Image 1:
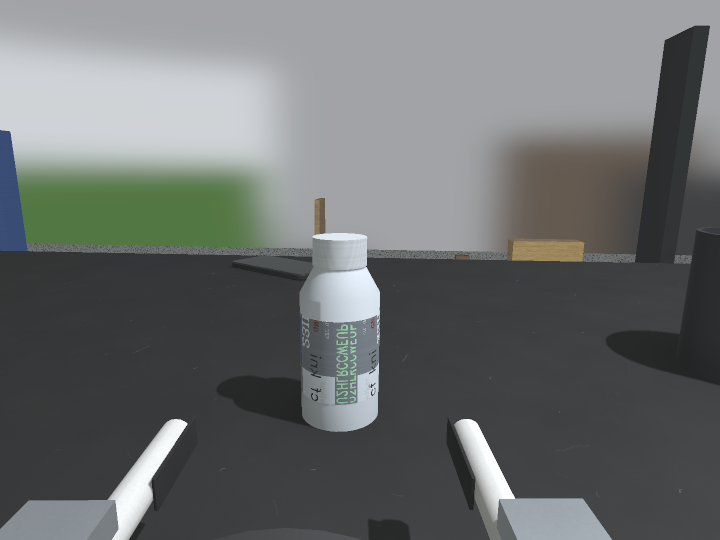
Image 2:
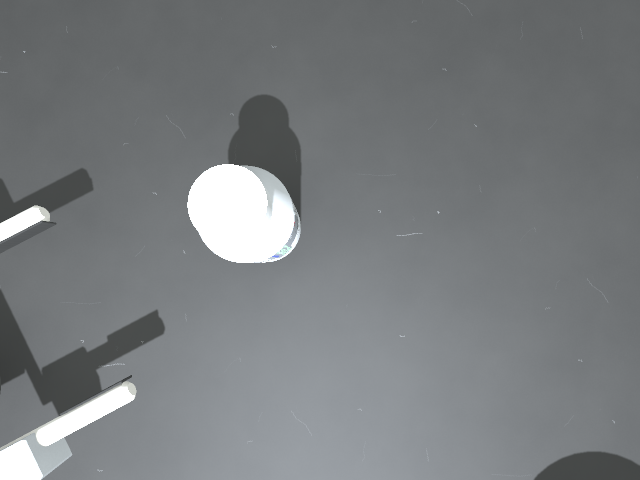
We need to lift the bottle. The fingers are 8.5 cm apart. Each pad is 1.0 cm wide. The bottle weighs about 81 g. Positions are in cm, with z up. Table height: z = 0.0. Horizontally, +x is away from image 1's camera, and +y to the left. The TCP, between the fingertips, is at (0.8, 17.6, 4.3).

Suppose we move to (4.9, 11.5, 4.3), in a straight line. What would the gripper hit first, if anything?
Nothing
